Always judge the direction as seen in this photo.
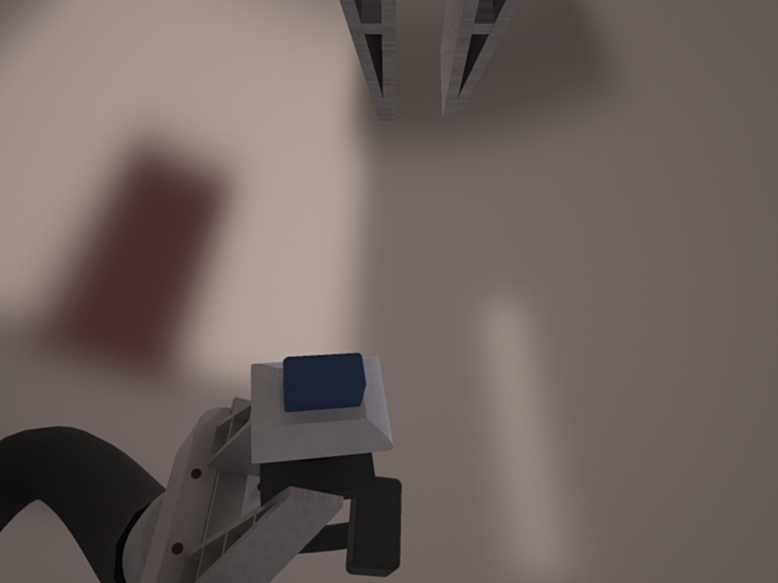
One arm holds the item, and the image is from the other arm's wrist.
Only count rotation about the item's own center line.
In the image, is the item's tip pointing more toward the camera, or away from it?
Toward

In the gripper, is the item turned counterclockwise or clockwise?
Counterclockwise
